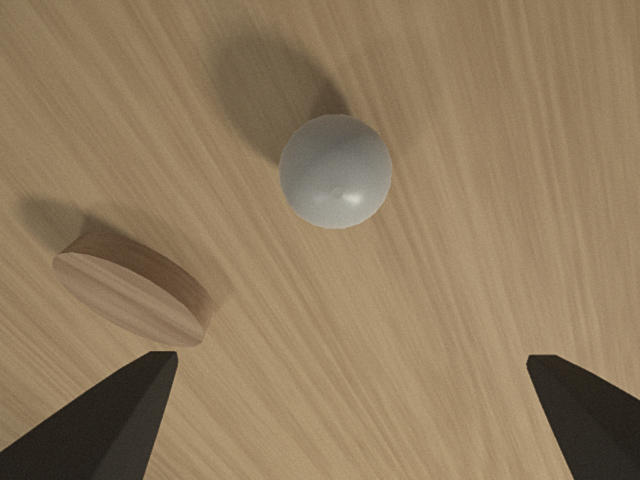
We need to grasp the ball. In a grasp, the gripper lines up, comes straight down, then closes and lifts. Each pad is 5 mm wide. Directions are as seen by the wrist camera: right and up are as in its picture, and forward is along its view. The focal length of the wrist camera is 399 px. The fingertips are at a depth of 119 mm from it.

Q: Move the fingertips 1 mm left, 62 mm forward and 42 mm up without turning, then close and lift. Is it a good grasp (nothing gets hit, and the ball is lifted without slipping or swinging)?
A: No

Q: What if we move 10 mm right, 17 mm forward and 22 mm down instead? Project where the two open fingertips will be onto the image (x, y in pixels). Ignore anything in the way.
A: (224, 406) and (531, 409)

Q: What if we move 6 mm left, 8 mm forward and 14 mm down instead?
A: (167, 391) and (495, 394)

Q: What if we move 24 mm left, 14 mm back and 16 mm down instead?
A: (67, 433) and (463, 437)

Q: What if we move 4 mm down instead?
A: (177, 370) and (527, 373)

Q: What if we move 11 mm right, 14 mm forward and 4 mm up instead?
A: (225, 331) and (537, 334)

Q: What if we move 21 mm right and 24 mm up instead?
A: (248, 274) and (598, 277)

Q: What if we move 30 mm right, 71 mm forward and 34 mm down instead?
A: (295, 385) and (514, 387)
